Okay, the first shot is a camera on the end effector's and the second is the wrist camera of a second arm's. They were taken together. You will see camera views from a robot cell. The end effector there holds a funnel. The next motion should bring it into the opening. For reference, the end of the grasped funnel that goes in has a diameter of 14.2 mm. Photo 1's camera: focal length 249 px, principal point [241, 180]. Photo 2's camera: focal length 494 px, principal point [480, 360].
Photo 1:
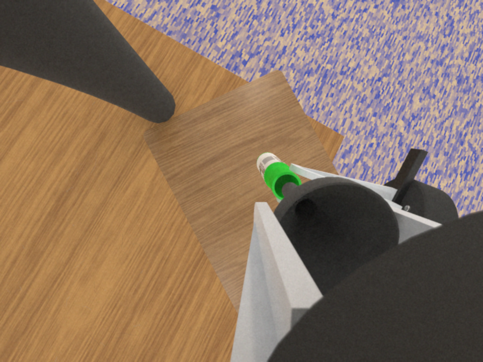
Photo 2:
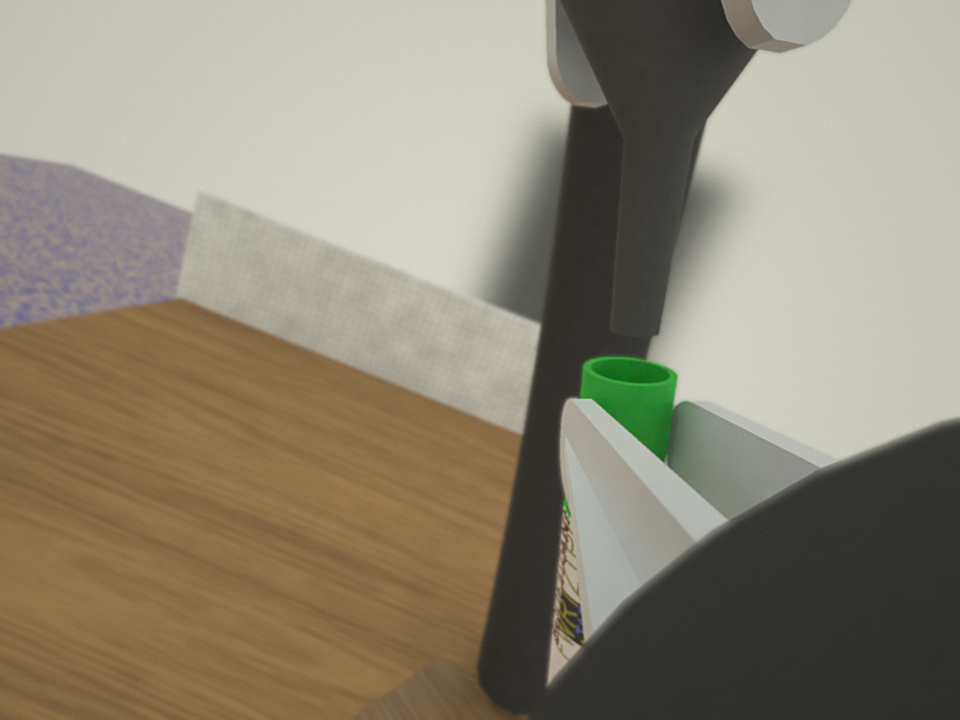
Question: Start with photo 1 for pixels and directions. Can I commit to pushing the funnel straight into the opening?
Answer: Yes. It's lined up and straight, so push it straight in.
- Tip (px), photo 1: [289, 190]
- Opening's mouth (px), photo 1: [286, 186]
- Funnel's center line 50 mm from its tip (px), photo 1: [310, 215]
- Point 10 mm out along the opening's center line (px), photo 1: [289, 190]
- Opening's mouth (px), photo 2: [629, 370]
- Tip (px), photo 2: [634, 331]
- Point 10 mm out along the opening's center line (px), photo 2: [634, 330]
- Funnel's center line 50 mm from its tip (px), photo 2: [663, 100]
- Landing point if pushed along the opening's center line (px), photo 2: [629, 370]
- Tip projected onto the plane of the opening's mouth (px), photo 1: [286, 186]
